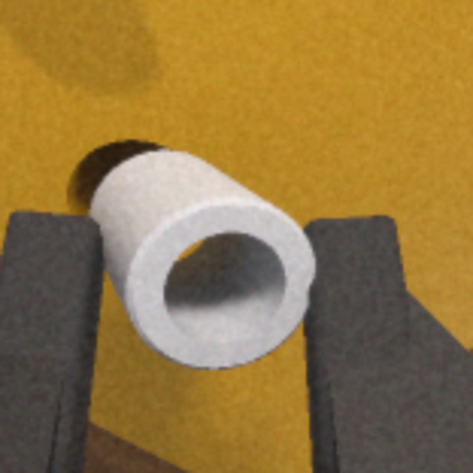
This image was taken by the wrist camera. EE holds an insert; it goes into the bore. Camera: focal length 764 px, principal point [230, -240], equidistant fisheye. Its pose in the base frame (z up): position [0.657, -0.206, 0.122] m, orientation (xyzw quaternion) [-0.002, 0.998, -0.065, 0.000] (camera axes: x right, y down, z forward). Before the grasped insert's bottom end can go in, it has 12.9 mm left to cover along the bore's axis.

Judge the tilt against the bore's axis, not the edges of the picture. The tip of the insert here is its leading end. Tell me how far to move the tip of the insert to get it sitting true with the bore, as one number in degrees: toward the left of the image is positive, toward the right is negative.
-15°
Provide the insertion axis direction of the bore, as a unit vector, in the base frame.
[0.00, 0.00, -1.00]
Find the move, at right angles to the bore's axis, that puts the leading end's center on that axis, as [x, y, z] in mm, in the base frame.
[4.5, 4.3, 0.0]
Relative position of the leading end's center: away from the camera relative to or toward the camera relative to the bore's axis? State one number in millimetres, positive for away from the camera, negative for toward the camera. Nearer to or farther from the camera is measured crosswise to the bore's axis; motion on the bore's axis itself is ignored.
-5
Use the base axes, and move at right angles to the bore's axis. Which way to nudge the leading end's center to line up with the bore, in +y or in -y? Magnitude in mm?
4 mm +y
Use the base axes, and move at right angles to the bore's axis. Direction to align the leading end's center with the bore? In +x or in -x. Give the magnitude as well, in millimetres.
4 mm +x
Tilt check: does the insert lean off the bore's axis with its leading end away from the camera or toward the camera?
away
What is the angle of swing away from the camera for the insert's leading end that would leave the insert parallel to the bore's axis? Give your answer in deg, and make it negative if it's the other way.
-15
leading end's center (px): [163, 220]
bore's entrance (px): [136, 203]
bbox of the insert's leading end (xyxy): [88, 150, 235, 286]
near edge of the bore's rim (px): [150, 142]
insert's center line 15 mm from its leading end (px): [201, 262]
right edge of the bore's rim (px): [207, 218]
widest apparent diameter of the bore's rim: 143 px
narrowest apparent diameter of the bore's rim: 120 px
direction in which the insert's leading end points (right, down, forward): [-0.30, 0.31, 0.90]
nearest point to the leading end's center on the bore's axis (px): [123, 251]
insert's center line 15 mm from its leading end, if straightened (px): [150, 290]
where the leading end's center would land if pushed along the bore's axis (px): [172, 175]
